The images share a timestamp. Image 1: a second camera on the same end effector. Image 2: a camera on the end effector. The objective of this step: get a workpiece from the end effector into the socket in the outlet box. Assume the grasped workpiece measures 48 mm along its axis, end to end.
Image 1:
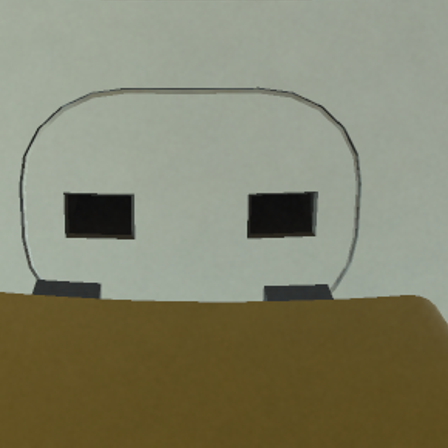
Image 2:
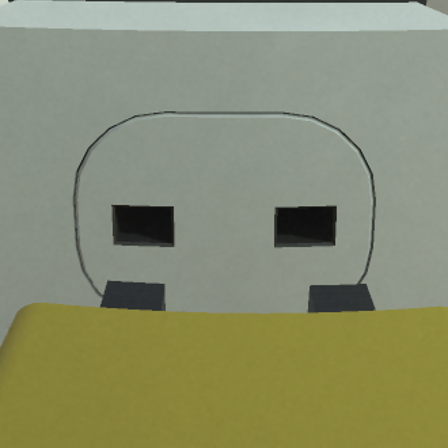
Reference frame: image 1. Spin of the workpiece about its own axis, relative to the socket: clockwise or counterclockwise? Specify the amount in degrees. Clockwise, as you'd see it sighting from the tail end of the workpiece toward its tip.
clockwise, 1 degree

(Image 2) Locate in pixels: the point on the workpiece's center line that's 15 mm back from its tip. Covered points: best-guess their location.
x=240, y=379

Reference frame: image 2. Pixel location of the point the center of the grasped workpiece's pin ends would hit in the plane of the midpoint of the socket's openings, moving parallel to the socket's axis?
x=235, y=227

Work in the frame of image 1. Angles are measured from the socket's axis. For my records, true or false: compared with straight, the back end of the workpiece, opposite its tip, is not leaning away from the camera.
True

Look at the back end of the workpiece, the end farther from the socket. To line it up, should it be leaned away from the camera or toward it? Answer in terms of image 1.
Away

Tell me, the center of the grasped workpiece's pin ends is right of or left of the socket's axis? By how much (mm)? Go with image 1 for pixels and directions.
left, 1 mm

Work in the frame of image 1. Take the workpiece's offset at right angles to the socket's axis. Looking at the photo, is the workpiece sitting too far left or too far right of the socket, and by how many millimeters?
Too far left, 1 mm

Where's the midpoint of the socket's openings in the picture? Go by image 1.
x=191, y=217

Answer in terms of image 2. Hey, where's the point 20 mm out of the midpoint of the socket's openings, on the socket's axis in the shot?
x=223, y=297

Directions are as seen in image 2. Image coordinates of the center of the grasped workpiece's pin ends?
x=236, y=298

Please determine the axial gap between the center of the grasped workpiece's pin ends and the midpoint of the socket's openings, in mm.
20 mm

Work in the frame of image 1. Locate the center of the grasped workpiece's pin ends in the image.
x=182, y=301

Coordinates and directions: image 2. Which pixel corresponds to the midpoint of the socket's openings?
x=224, y=227

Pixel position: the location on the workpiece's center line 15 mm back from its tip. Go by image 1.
x=184, y=382

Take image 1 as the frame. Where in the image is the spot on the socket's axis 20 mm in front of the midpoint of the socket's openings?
x=197, y=299

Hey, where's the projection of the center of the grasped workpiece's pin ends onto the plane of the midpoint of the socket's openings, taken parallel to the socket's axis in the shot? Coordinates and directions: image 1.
x=179, y=217
